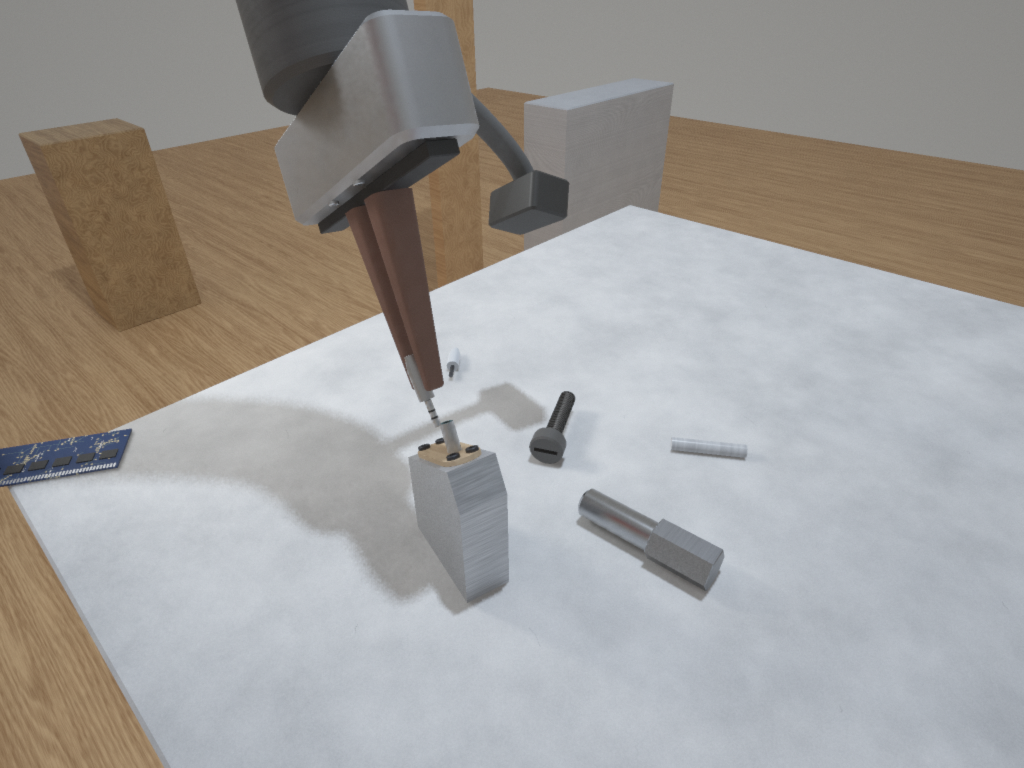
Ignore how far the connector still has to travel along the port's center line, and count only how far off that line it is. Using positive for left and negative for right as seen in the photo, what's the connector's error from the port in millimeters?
+4.3 mm
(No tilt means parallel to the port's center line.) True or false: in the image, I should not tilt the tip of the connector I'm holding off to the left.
False
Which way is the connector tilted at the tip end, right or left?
Right
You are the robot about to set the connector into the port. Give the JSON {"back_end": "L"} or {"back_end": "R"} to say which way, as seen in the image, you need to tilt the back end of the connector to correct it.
{"back_end": "R"}
